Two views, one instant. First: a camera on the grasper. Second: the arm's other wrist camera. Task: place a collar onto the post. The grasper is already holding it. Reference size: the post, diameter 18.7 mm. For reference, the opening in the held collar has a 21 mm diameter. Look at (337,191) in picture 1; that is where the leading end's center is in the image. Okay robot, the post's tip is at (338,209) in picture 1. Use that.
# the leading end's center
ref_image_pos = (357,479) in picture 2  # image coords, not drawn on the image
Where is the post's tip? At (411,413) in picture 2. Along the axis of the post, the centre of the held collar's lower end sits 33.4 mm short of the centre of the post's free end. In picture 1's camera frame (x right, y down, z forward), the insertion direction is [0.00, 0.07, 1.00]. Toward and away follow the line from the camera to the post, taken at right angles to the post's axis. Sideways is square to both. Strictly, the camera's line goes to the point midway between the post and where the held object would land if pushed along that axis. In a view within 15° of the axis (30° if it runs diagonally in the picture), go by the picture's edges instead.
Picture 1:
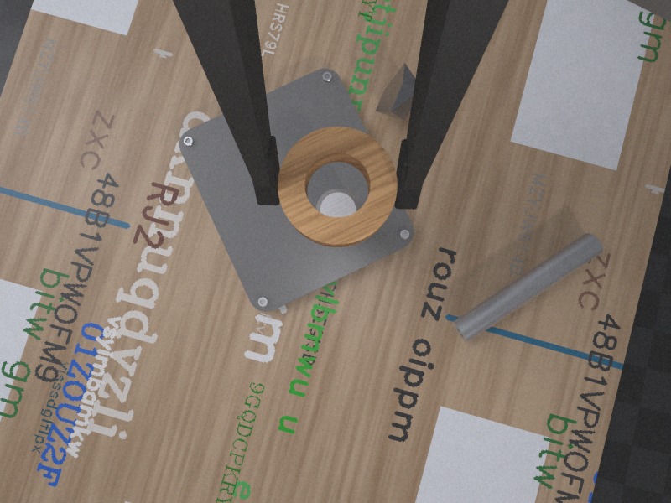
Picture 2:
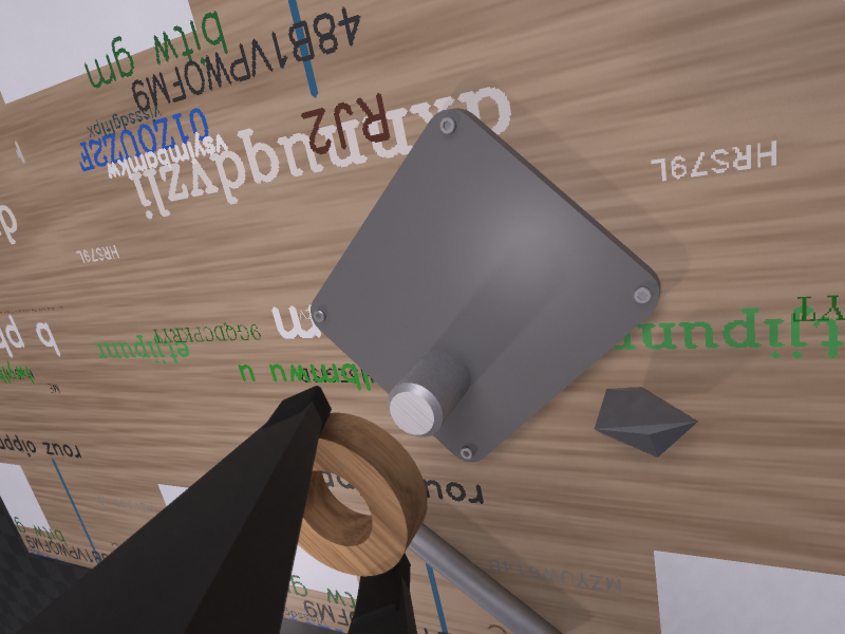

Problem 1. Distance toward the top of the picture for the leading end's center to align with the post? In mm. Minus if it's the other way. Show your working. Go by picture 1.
Leading end at (337,191), post at (338,209)
Gap along the axis ≈ 33.4 mm
Pushed straight on, it lands at (338,207)
Its miss has a component of 2.1 px toward the top of the picture
Scale that way ≈ 2.41 px/mm
Offset = 2.1 / 2.41 = 0.9 mm
=> -0.9
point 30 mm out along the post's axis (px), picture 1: (337,196)
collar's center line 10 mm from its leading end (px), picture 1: (337,185)
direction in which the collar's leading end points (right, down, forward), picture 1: [0.00, 0.08, 1.00]
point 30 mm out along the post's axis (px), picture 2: (361,472)
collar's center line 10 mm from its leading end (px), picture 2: (335,505)
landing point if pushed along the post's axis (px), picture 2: (413,413)
